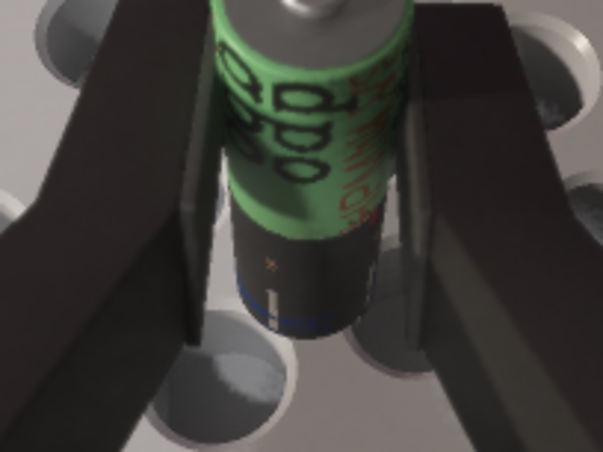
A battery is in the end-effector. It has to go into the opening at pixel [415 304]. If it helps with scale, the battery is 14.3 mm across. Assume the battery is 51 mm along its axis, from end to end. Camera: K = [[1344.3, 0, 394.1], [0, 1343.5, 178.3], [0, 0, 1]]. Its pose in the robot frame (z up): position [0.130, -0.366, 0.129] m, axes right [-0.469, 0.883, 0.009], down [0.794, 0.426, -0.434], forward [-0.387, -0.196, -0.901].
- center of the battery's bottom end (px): [306, 276]
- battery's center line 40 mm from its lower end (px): [311, 68]
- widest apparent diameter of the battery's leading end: 138 px
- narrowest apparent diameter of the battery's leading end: 126 px
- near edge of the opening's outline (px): [419, 370]
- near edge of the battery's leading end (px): [307, 341]
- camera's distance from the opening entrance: 14.8 cm
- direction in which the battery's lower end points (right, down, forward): [-0.07, 0.46, 0.88]
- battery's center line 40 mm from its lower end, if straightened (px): [279, 82]
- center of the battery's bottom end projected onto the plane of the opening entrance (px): [310, 307]
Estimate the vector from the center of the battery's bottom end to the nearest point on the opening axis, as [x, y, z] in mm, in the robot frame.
[-5.8, 10.0, 0.0]
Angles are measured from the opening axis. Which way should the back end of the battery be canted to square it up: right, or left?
It should be canted left.
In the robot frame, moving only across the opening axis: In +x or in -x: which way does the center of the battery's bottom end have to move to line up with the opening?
-x
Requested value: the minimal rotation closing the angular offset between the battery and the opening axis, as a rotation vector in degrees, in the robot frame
[2, 3, 0]
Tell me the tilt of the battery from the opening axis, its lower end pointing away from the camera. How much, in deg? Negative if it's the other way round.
-1.8
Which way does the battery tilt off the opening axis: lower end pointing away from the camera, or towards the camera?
towards
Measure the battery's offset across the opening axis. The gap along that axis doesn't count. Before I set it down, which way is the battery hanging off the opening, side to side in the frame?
Left
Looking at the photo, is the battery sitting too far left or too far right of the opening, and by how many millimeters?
Too far left, 11.5 mm
